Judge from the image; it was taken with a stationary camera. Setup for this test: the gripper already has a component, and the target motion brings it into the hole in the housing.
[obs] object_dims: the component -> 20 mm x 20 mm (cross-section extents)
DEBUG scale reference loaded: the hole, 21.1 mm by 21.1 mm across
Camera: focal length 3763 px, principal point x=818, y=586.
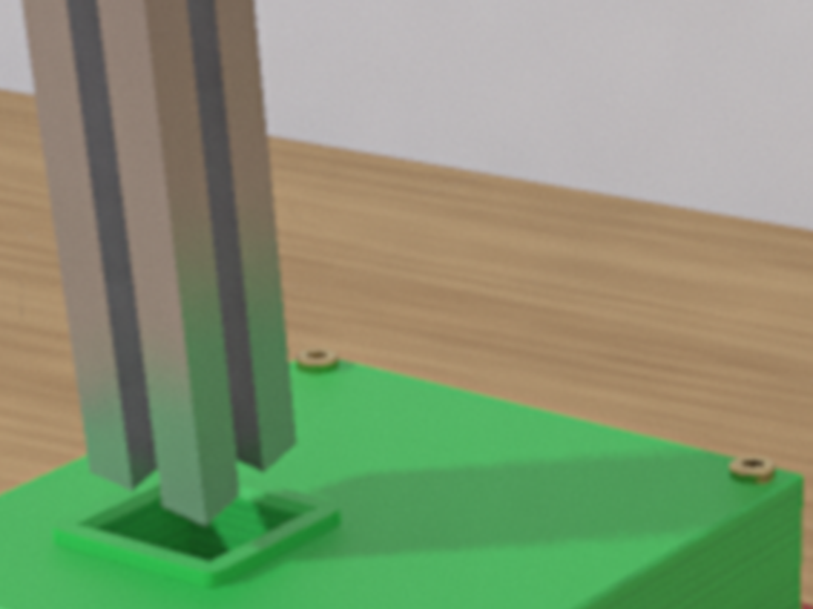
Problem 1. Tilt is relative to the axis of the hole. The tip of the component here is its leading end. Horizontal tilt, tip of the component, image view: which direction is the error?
Right

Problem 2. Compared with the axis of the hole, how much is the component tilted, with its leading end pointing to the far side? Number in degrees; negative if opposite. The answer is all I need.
+19

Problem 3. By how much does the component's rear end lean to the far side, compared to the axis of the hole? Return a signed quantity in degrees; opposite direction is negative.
-19

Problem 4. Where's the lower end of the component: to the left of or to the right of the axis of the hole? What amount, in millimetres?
0 mm

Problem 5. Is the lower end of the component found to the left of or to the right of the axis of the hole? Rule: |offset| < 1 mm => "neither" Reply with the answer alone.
neither

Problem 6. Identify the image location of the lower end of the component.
x=193, y=457

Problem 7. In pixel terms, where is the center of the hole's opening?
x=197, y=515

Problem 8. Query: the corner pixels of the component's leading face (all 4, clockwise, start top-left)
x=89, y=472, x=181, y=392, x=297, y=443, x=206, y=525

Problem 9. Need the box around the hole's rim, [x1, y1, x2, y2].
[88, 475, 306, 557]

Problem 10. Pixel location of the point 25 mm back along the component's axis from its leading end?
x=176, y=314

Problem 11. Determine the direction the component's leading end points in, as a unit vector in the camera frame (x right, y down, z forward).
[-0.02, 0.73, 0.68]

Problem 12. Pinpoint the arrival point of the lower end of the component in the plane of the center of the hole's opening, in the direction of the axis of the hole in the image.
x=196, y=520

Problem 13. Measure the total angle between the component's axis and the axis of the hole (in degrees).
19 deg

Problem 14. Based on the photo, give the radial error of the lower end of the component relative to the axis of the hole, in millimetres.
2 mm
